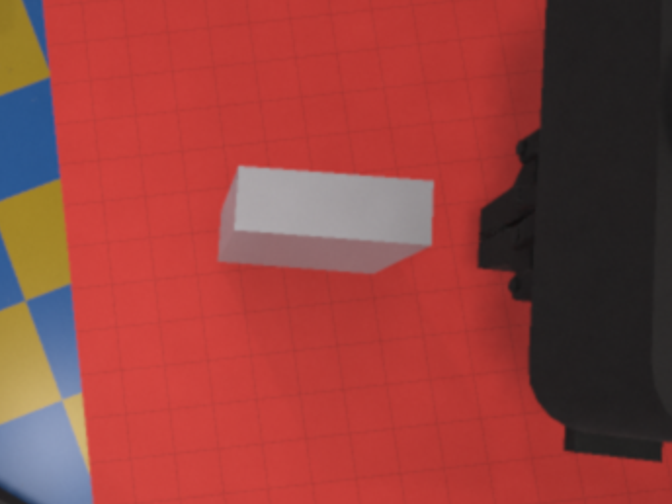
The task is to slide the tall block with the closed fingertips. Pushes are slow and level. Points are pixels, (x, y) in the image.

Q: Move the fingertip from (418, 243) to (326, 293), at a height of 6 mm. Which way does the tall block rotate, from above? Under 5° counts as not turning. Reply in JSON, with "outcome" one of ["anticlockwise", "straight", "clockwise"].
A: {"outcome": "clockwise"}

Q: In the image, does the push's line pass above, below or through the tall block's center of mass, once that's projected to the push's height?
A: Below it

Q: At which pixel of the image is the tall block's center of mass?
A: (313, 225)

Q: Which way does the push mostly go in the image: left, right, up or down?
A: left
